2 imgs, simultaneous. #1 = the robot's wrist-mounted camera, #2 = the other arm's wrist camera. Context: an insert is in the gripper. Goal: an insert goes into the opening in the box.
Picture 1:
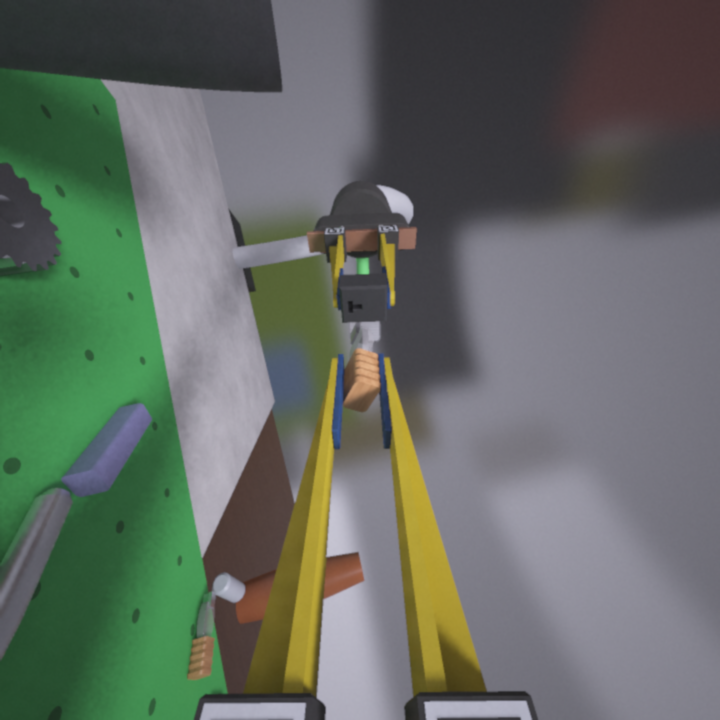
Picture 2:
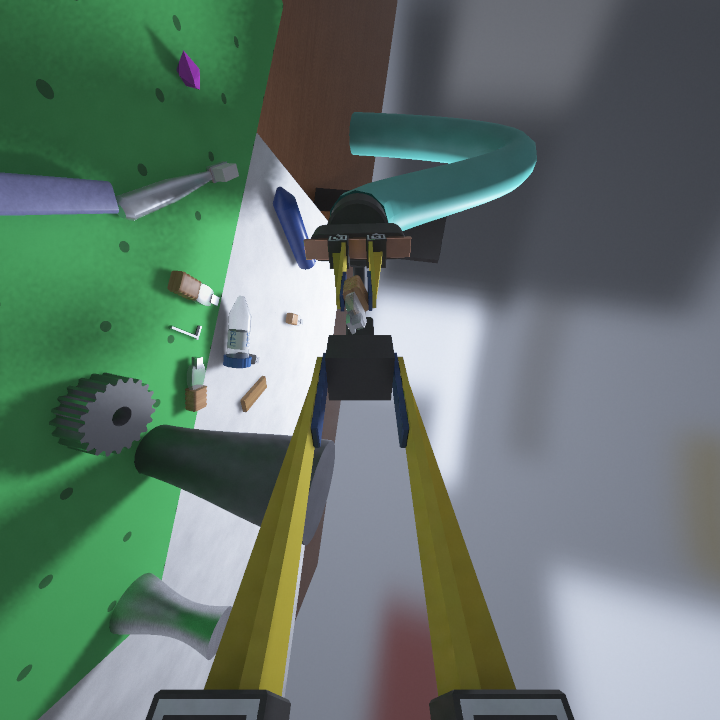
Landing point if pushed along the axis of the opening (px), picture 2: [354, 353]
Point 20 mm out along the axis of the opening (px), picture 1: [354, 326]
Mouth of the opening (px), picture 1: [354, 307]
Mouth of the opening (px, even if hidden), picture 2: [348, 353]
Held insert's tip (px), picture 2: [355, 326]
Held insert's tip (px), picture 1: [360, 329]
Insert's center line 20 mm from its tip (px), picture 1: [360, 353]
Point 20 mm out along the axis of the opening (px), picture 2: [349, 329]
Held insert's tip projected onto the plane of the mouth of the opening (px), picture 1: [359, 307]
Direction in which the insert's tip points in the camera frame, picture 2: [0.00, 0.62, -0.79]
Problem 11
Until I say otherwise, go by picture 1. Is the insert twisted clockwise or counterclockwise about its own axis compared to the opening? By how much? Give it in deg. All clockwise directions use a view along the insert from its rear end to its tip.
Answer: Clockwise, 25°
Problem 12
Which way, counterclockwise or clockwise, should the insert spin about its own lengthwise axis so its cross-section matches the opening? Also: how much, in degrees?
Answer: Counterclockwise, 25°
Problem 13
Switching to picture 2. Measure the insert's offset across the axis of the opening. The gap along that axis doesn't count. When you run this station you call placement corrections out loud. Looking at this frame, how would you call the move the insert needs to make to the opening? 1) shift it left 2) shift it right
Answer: 1
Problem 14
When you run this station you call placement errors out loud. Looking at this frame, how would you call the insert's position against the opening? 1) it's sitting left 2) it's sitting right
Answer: 2
